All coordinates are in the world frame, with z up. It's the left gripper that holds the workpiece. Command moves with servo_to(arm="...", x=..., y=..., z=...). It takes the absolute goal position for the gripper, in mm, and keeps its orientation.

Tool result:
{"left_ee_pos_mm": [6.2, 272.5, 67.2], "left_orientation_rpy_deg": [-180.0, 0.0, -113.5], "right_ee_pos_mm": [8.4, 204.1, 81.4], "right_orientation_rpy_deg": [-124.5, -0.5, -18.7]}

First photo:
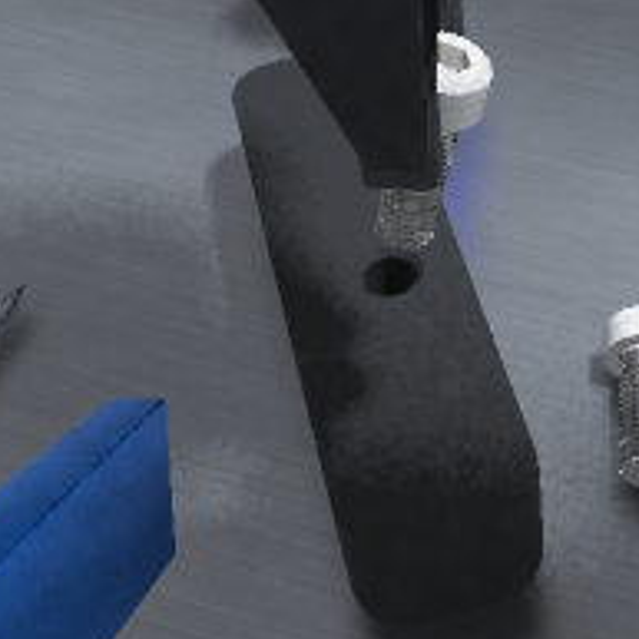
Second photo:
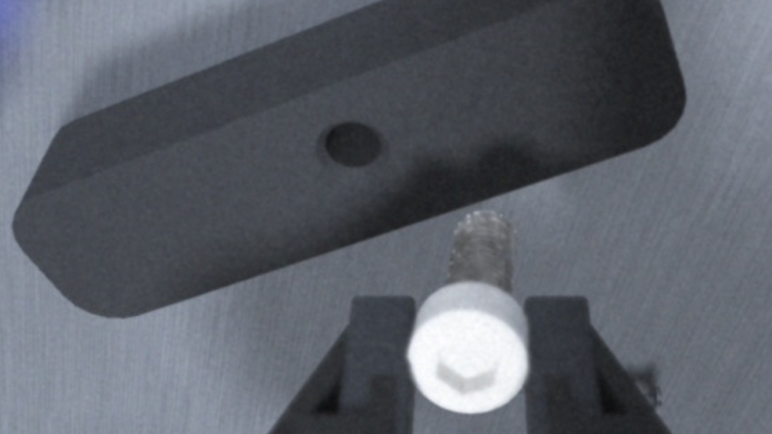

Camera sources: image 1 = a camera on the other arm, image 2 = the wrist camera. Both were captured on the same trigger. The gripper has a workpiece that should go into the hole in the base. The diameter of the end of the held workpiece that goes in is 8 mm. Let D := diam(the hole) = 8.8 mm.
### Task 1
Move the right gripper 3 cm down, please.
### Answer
servo_to(arm="right", x=8.4, y=204.1, z=51.4)

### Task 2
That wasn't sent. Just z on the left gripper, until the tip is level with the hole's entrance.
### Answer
servo_to(arm="left", x=6.2, y=272.5, z=36.9)

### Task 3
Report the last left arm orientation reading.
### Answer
[-180.0, 0.0, -113.5]
